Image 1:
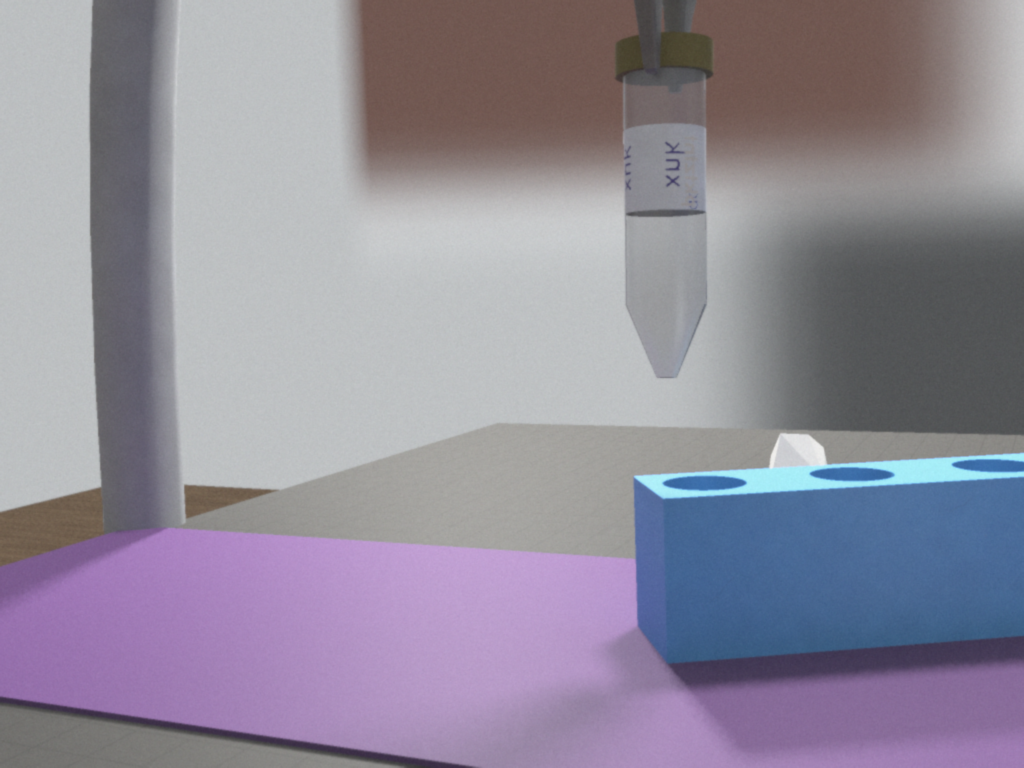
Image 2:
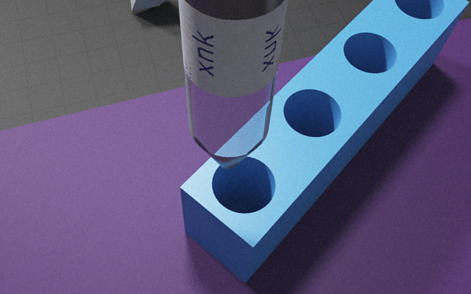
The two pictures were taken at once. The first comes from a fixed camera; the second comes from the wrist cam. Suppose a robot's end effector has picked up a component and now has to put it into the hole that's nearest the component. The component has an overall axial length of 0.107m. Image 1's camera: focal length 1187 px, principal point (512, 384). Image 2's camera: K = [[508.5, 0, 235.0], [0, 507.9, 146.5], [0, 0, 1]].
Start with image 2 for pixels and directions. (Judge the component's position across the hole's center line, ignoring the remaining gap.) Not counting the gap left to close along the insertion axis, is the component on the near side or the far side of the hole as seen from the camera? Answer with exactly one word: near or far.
near
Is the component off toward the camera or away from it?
toward
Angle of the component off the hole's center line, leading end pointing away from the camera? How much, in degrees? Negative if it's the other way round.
-3
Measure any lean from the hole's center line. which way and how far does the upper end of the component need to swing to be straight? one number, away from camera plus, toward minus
-3°
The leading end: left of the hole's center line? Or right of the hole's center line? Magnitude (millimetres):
7.2 mm left
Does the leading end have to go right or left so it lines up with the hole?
right
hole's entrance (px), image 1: (704, 482)
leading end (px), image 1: (666, 377)
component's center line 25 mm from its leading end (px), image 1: (666, 300)
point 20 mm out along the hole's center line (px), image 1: (703, 422)
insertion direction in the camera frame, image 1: [0.04, 0.99, 0.10]
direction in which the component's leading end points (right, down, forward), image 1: [0.02, 1.00, 0.05]
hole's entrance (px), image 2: (243, 183)
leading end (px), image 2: (227, 161)
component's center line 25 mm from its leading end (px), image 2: (229, 120)
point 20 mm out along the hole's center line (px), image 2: (246, 161)
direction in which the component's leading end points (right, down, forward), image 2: [-0.03, 0.55, 0.83]
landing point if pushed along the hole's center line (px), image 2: (225, 201)
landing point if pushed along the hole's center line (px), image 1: (669, 484)
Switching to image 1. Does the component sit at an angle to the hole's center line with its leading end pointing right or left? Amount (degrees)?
1° left
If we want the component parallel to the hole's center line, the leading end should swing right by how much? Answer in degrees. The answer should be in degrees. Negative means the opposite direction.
1
